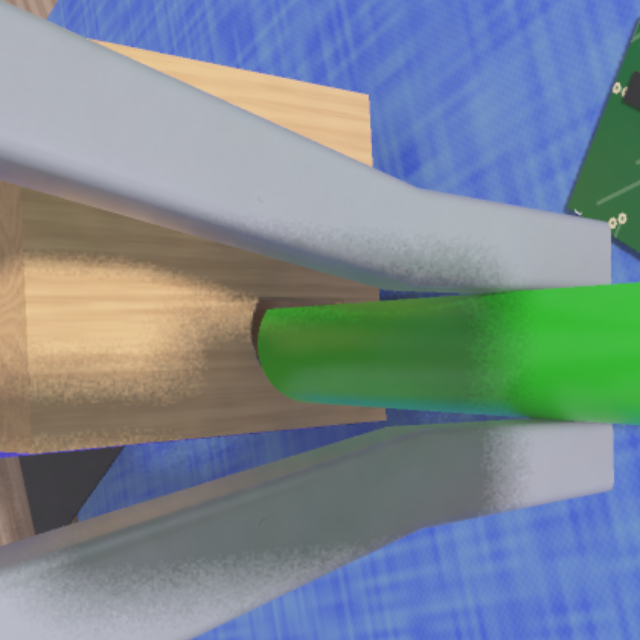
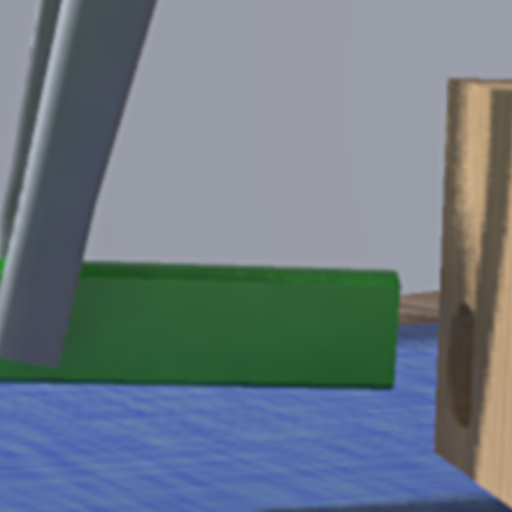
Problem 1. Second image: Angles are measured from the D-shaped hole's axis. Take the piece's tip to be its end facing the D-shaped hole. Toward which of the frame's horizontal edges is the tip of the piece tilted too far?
Toward the bottom edge
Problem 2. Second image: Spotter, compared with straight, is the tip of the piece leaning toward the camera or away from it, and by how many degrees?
Toward the camera, 3°
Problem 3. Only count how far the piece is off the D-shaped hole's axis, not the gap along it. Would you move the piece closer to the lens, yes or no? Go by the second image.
Yes
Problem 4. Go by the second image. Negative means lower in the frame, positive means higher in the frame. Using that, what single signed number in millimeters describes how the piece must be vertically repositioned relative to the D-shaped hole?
-7 mm
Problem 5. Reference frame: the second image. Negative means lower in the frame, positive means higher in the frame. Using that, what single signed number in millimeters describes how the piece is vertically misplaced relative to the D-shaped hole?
+7 mm
